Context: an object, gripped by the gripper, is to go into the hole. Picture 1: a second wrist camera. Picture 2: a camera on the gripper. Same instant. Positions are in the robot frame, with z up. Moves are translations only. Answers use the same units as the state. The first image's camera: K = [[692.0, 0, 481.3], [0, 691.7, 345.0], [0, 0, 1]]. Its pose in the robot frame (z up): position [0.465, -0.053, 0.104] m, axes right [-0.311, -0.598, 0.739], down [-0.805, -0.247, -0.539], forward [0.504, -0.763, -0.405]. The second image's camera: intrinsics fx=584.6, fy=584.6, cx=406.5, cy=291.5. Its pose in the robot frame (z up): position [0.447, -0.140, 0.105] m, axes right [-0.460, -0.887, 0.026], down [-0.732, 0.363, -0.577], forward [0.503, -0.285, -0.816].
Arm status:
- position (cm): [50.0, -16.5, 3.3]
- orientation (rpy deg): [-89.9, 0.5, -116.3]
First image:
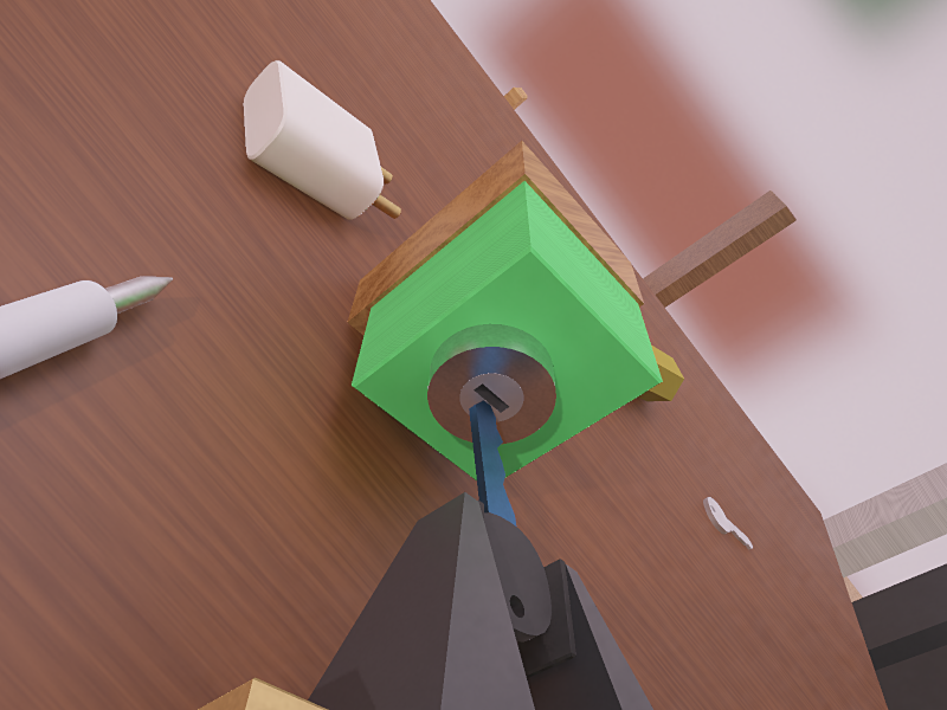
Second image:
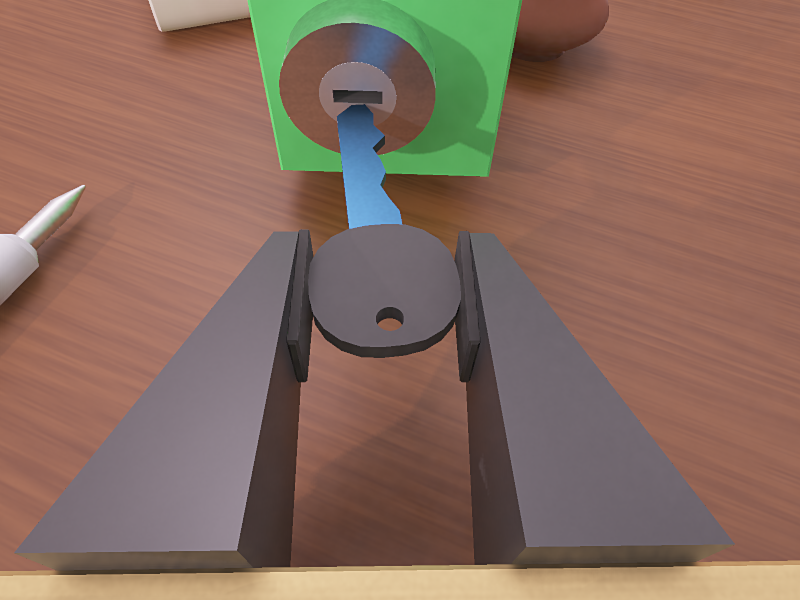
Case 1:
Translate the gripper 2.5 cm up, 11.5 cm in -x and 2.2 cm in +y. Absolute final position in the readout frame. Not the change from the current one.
[38.5, -14.3, 5.8]
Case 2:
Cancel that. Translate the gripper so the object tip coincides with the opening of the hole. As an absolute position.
[50.0, -16.5, 3.5]
